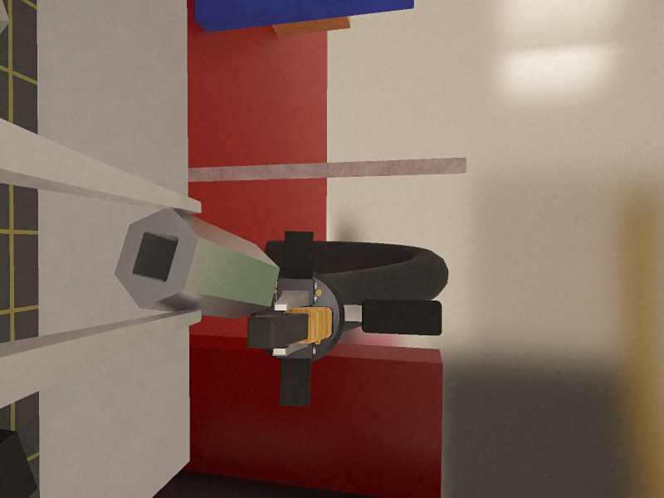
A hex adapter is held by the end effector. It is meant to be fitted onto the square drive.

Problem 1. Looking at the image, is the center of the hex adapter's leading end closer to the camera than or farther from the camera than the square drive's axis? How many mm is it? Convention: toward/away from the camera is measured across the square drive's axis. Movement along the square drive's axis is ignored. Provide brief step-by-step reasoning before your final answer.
Leading end at [247, 281], square drive at [259, 333]
Gap along the axis ≈ 7.3 mm
Pushed straight on, it lands at [255, 282]
Its miss has a component of 1.6 px farther from the camera
Scale that way ≈ 2.2 px/mm
Offset = 1.6 / 2.2 = 0.7 mm
Answer: farther, 0.7 mm

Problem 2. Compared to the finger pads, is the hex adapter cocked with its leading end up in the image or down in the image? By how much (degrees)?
down, 11°

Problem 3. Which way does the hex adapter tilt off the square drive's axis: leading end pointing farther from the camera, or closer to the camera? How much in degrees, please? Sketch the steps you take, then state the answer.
Leading end at [247, 281]
30 mm back along its center line: [198, 267]
If it were straight, that would be at [201, 278]
The difference has a component of 3.0 px farther from the camera
At about 2.65 px/mm, that's 3.0 / 2.65 = 1.1 mm
Its back end leans asin(1.1 / 30) = 2° that way, so its leading end points closer to the camera
Answer: closer, 2°

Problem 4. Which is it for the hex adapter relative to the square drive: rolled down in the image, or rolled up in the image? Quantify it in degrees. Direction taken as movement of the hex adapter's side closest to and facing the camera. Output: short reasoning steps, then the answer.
Across its leading end, its midline runs from [238, 316] to [256, 247]
Matched to the square drive, that would run from [243, 317] to [250, 246]
So it's rolled about 10° down in the image
Answer: down, 10°

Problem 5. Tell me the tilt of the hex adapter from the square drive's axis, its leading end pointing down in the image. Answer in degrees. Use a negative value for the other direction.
7

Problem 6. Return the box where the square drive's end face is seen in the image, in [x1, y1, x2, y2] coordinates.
[247, 319, 271, 346]

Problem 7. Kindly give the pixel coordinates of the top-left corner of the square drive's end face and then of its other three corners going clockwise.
[248, 319], [271, 320], [270, 346], [247, 345]

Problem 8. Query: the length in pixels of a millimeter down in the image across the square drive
2.5

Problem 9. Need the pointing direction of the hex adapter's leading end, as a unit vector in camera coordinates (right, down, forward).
[0.34, 0.21, 0.92]

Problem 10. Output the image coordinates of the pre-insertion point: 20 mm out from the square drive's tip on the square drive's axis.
[233, 337]

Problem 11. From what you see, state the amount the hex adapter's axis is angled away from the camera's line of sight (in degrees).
33°
